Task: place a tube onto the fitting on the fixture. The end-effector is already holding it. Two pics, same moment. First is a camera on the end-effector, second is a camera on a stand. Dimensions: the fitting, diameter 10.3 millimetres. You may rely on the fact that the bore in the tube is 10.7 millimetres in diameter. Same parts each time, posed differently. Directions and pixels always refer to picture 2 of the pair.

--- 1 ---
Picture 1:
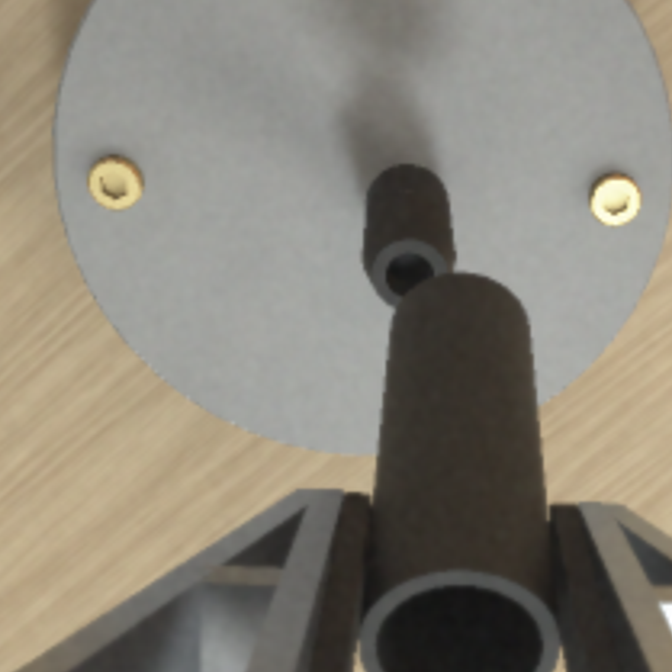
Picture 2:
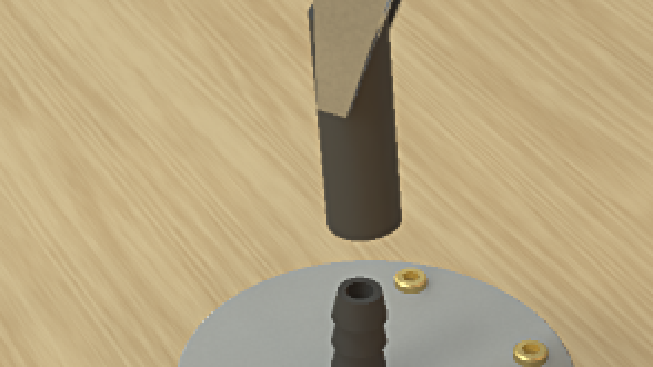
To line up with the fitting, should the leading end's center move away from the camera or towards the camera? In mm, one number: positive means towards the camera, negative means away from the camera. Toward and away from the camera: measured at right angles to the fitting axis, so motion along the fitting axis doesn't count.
-4.6

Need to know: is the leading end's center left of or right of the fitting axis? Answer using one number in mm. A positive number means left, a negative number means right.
-0.6

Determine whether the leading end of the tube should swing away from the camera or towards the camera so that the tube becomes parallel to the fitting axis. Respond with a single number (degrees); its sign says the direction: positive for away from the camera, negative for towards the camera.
+4

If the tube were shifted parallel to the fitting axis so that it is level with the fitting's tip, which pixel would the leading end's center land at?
(363, 306)

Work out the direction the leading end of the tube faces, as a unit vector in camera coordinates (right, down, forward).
[0.15, 0.82, 0.55]

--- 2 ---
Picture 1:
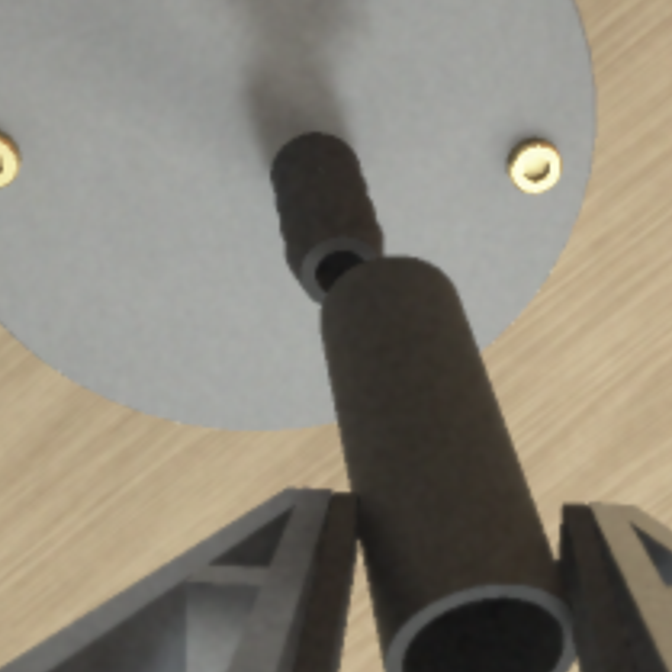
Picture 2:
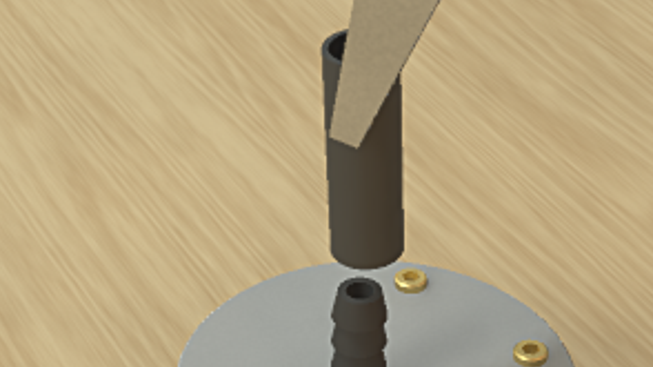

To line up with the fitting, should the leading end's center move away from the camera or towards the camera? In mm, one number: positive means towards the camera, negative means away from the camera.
-3.3

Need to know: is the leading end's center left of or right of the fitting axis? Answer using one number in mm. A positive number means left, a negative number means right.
-1.1

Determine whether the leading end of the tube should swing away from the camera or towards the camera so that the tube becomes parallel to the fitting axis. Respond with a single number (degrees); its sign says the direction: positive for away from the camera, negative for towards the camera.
+1

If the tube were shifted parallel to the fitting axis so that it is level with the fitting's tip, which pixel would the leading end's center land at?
(366, 301)

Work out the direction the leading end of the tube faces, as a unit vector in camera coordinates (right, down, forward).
[0.12, 0.79, 0.60]

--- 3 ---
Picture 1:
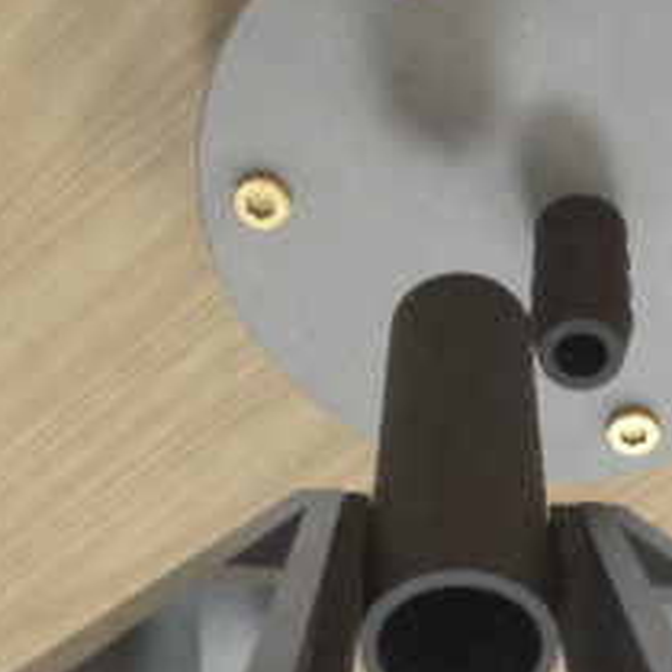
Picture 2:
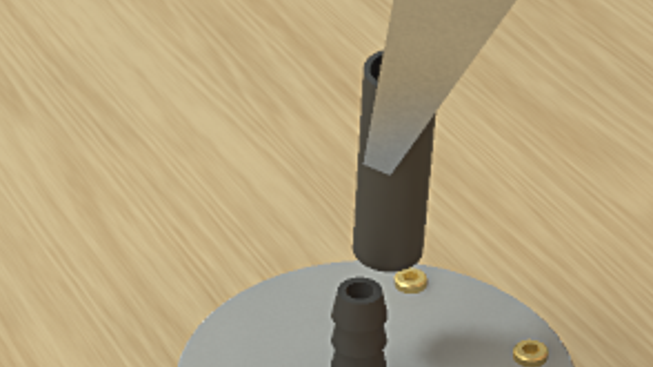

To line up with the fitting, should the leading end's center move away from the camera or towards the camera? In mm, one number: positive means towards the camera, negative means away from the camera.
+10.4

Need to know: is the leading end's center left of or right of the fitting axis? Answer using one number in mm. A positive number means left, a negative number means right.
-4.8

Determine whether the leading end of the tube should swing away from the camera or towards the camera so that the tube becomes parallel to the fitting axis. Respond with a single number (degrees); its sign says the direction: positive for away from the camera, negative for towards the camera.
-5

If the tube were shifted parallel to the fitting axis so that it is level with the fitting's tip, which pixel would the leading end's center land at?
(387, 256)

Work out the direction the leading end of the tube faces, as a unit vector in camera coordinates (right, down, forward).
[0.06, 0.72, 0.69]
